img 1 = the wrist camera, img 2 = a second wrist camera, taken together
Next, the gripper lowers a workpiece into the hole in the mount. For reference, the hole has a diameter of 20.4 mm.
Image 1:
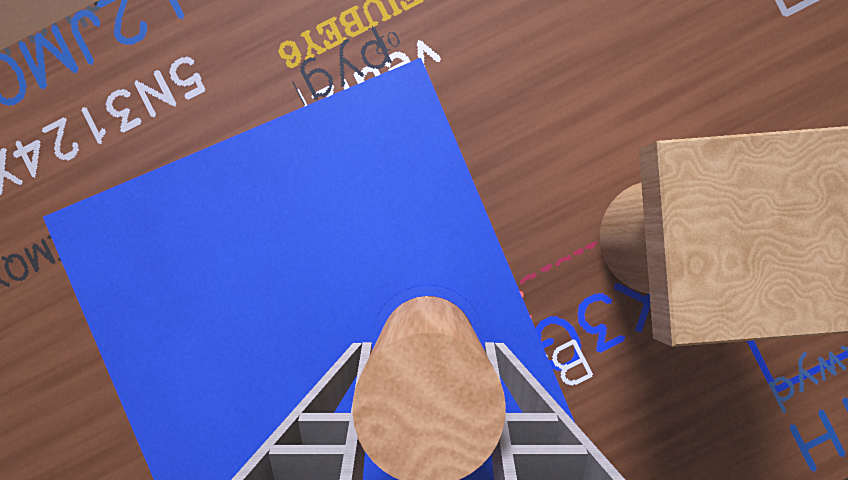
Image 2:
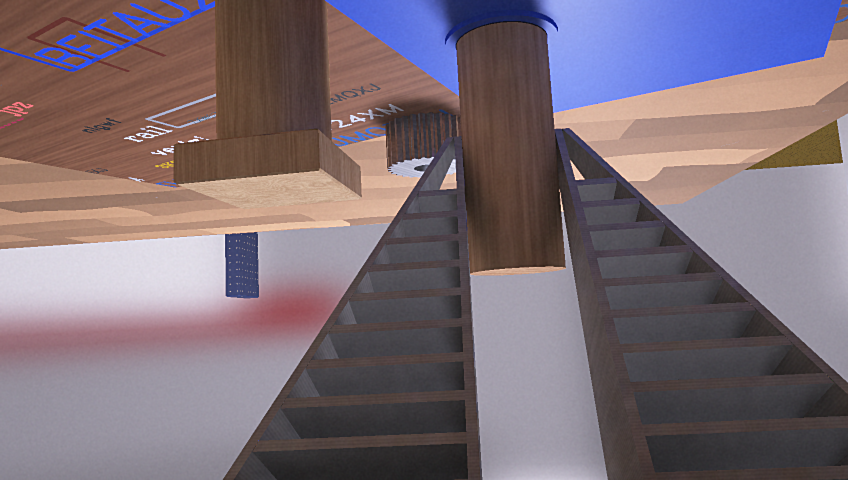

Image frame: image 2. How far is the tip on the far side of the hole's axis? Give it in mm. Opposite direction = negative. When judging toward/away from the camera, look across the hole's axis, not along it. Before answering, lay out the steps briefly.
Tip at [501, 44], hole at [501, 43]
Gap along the axis ≈ 0.2 mm
Pushed straight in, it lands at [501, 43]
Its miss has a component of 0.2 px away from the camera
Scale that way ≈ 1.97 px/mm
Offset = 0.2 / 1.97 = 0.1 mm
So: 0.1
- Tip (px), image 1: [427, 342]
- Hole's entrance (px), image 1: [428, 343]
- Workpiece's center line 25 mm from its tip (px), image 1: [428, 367]
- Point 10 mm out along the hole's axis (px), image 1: [427, 351]
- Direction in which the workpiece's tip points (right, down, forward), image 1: [0.00, 0.00, 1.00]
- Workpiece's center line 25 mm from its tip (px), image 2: [509, 153]
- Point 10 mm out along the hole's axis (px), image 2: [504, 86]
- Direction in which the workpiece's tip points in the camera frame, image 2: [-0.05, -0.99, 0.13]
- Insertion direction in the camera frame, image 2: [-0.06, -0.99, 0.13]
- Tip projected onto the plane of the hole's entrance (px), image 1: [427, 342]
